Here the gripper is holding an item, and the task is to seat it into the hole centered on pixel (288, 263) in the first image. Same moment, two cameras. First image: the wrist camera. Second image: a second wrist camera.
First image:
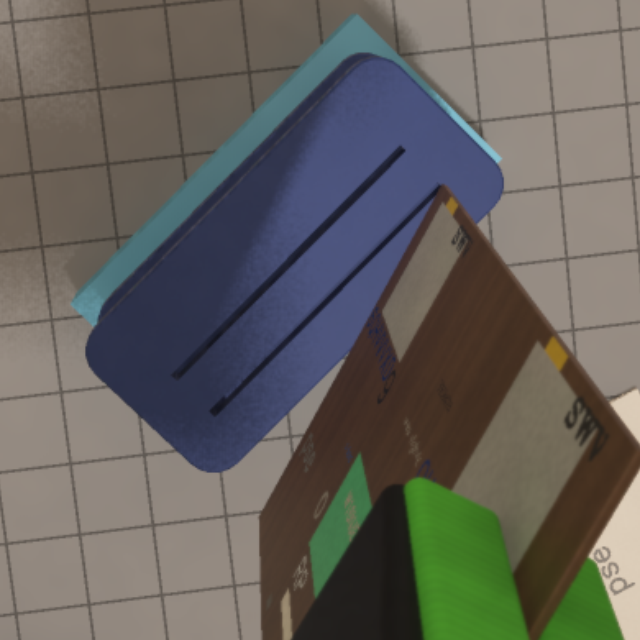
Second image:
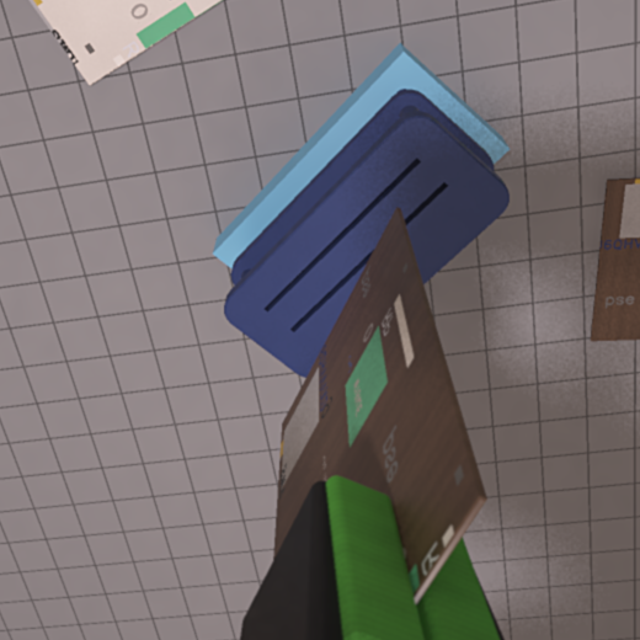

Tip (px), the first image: (351, 354)
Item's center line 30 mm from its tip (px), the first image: (373, 444)
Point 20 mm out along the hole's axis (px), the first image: (293, 290)
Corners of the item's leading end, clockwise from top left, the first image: (437, 192), (443, 195), (268, 510), (263, 507)
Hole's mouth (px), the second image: (365, 260)
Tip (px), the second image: (338, 321)
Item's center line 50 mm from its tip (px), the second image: (347, 474)
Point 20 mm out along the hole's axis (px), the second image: (369, 301)
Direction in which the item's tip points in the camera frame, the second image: [0.06, -0.36, 0.93]
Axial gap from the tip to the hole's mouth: 37 mm
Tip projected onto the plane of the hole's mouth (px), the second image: (335, 243)
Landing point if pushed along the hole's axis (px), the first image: (330, 293)

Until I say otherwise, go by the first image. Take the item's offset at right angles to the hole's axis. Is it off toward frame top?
No

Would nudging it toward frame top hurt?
No

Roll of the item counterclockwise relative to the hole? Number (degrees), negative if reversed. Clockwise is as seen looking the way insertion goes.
17

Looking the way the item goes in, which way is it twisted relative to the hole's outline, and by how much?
Counterclockwise, 17°

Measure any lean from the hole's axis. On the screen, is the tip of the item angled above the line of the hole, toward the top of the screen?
Yes

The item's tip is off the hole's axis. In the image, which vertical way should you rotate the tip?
Down

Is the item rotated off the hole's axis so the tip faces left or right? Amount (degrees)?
Right, 1°

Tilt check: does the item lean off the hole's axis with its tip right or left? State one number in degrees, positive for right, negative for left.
1

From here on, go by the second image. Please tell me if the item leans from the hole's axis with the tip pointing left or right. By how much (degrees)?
Left, 1°

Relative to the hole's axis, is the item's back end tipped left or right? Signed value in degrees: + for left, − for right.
-1
